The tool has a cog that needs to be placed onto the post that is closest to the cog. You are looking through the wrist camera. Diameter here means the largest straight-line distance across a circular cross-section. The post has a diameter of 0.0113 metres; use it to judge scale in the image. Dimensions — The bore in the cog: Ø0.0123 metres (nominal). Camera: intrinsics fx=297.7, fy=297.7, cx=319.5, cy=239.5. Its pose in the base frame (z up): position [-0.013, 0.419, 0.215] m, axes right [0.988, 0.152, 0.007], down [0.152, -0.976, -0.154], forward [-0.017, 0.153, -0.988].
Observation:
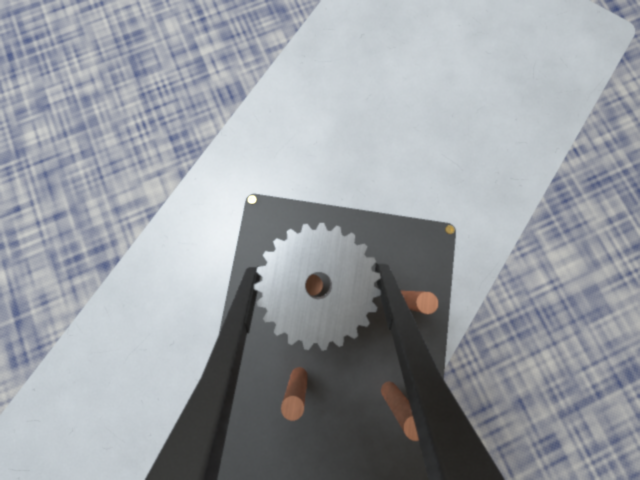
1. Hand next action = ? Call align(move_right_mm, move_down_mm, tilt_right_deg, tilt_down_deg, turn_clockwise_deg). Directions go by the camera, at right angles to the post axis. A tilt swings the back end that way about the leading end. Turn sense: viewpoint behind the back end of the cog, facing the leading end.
align(-3.0, 0.1, -3, -4, 0)
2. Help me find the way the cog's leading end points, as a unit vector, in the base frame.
[-0.06, 0.06, -1.00]
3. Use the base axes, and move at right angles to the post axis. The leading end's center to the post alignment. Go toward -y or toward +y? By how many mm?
-y, 1 mm
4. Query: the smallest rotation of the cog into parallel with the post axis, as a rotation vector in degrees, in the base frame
[-3, -4, 0]
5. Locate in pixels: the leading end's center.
(317, 284)
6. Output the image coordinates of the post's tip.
(311, 284)
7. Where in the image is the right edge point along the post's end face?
(322, 284)
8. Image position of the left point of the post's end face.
(301, 284)
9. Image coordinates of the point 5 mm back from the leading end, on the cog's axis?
(318, 284)
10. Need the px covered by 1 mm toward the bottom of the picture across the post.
1.9
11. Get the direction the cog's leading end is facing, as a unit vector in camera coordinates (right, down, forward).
[-0.06, 0.09, 0.99]
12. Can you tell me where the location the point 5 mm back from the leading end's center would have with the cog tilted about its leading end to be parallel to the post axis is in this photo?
(317, 284)
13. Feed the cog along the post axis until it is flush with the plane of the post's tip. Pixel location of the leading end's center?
(317, 284)
